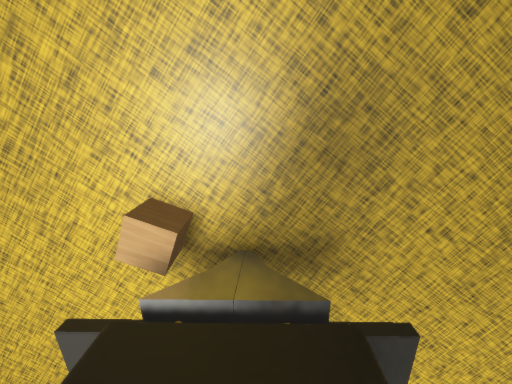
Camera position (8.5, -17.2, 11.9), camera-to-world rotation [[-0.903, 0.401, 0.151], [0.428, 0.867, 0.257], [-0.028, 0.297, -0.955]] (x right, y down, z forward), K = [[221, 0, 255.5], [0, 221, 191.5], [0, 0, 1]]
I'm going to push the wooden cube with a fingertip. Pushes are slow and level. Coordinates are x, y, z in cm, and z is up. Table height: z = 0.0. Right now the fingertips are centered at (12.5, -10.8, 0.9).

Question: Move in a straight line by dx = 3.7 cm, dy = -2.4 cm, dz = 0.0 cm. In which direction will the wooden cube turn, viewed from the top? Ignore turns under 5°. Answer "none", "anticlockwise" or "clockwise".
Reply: clockwise

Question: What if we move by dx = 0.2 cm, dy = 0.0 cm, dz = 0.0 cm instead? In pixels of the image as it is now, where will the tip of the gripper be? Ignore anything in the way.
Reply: (243, 261)

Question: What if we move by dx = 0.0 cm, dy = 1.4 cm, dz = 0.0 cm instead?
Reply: (256, 277)
